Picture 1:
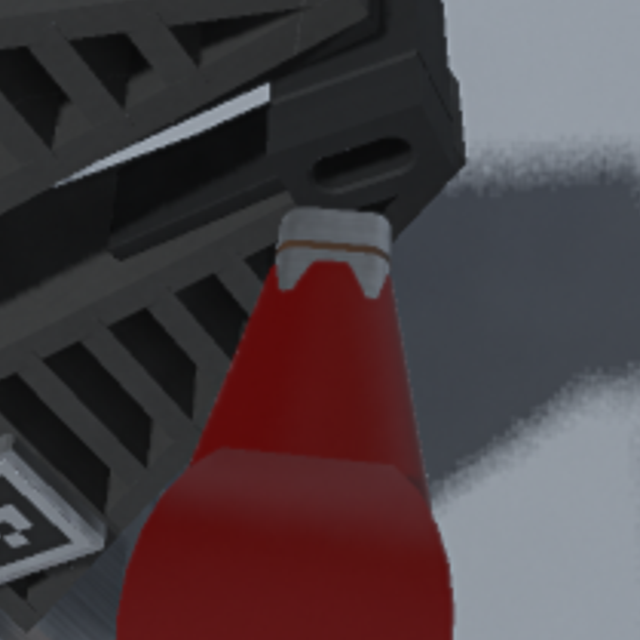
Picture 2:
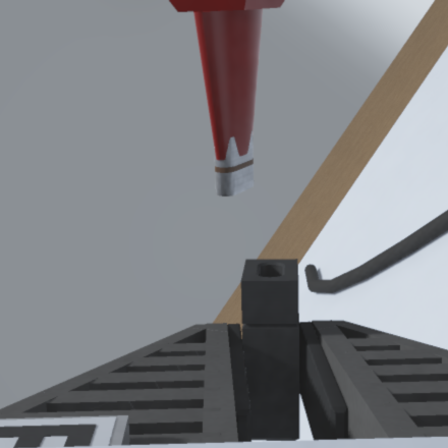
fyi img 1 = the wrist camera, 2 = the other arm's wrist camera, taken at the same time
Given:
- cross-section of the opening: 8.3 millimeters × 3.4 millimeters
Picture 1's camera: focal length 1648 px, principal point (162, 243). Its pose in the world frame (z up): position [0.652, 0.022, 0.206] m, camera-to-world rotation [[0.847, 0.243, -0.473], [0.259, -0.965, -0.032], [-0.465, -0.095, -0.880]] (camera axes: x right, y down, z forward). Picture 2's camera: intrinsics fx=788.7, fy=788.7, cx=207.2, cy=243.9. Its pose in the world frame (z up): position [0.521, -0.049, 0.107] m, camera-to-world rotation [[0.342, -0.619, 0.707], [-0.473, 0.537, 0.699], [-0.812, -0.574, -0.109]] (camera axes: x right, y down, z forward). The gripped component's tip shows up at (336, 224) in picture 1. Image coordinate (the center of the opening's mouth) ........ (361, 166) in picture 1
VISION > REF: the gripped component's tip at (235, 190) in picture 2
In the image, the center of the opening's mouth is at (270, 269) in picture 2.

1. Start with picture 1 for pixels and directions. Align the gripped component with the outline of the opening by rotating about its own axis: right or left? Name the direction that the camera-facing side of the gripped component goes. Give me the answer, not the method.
left

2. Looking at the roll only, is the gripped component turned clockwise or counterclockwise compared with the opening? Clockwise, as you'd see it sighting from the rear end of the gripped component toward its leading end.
clockwise

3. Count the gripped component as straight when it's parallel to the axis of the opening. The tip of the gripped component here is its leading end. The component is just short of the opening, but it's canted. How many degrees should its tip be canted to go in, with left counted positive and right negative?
+5°

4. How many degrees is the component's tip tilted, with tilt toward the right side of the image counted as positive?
5°

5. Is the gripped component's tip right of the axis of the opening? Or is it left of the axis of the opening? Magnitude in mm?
left, 2 mm

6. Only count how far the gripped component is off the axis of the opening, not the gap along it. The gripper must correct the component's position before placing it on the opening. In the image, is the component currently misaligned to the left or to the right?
To the left

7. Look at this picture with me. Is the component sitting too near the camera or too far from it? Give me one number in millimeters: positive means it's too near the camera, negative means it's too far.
+4 mm

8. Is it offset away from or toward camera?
Toward

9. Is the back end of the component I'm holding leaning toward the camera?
No.
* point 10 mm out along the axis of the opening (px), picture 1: (363, 254)
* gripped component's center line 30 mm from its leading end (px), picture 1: (295, 581)
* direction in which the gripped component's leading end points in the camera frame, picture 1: [0.15, -0.71, 0.69]
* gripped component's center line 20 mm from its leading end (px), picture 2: (230, 45)
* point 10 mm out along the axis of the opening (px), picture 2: (269, 200)
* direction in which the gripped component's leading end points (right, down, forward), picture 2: [0.04, 0.95, 0.30]
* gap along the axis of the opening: 12 mm
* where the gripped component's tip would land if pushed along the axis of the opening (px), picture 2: (237, 269)
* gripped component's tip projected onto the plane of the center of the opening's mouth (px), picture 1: (337, 121)

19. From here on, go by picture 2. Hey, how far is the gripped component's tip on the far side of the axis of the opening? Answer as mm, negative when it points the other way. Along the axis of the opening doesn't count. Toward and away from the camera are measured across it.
0

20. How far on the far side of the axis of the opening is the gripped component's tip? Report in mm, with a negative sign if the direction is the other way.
0
